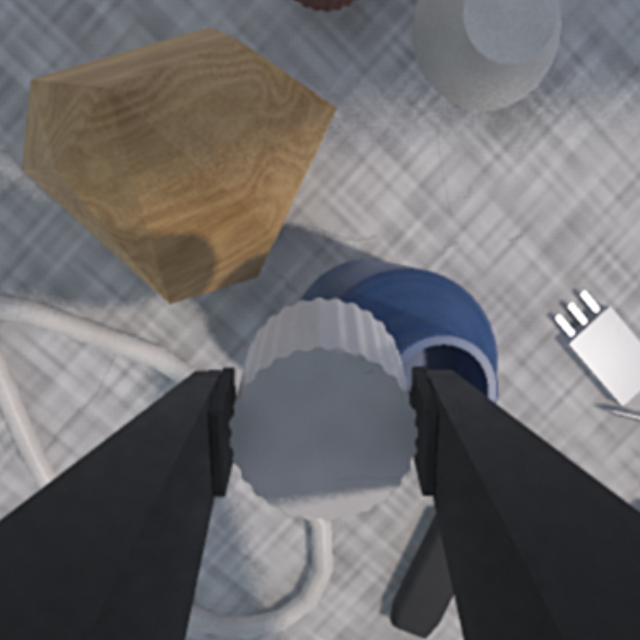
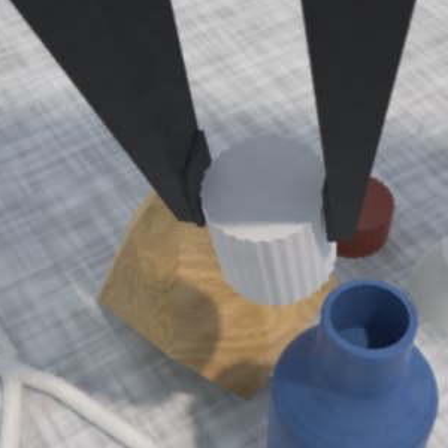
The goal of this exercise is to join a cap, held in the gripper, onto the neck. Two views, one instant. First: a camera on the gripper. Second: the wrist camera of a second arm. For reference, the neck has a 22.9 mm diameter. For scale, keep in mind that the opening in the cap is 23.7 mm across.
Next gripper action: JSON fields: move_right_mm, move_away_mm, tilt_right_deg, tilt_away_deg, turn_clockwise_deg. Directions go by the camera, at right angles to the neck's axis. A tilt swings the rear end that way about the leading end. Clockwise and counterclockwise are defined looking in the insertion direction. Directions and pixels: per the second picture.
{"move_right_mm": 23.3, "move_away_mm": -7.5, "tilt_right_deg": 7, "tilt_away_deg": 9, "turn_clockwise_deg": 0}
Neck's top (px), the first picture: [441, 392]
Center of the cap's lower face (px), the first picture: [323, 373]
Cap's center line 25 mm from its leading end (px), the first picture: [323, 429]
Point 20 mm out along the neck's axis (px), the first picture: [470, 415]
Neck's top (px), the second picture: [369, 316]
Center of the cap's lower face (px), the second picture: [277, 254]
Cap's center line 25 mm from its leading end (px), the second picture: [265, 194]
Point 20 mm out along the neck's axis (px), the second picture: [380, 263]
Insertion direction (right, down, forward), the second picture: [0.02, 0.62, 0.78]
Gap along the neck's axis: 0.0091 m
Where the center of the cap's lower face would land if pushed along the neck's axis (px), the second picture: [276, 277]
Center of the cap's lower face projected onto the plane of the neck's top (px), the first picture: [317, 365]
